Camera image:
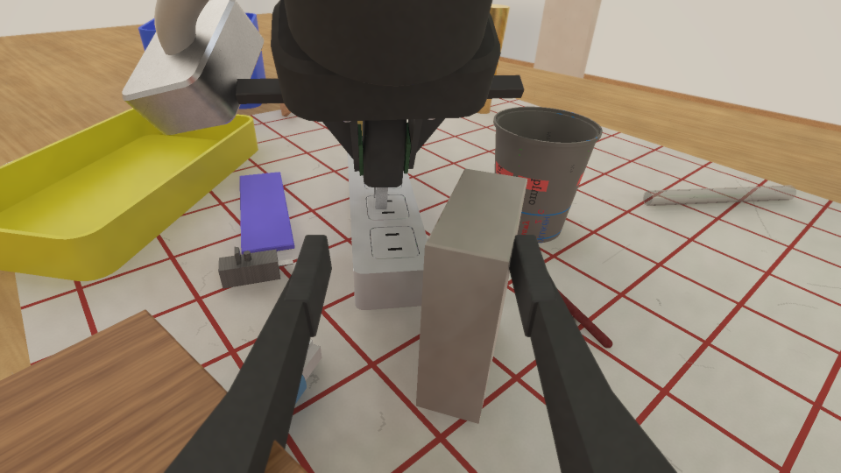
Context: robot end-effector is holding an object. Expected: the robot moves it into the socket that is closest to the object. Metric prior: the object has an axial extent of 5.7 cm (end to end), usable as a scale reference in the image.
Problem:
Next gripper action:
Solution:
Swing the object's rear end 2.8° to the left, pivoting on its tip. Shift the object 3.9 mm to the right and 3.5 mm toward the viewer. Then push it straight in.
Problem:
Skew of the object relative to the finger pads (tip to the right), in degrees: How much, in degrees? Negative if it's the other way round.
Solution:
-3.7
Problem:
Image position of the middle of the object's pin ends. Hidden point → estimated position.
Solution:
[380, 203]
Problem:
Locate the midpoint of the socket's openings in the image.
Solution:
[387, 206]
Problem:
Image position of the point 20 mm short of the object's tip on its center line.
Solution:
[381, 170]
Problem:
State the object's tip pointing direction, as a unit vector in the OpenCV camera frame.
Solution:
[-0.09, 0.83, 0.55]
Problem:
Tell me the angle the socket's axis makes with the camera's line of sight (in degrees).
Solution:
60.2°
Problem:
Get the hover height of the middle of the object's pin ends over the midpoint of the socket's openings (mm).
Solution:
0.3 mm
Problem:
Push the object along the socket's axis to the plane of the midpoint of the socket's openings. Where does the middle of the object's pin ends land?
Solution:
[380, 203]
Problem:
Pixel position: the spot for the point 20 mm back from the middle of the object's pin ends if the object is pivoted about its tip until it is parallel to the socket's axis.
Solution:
[379, 170]
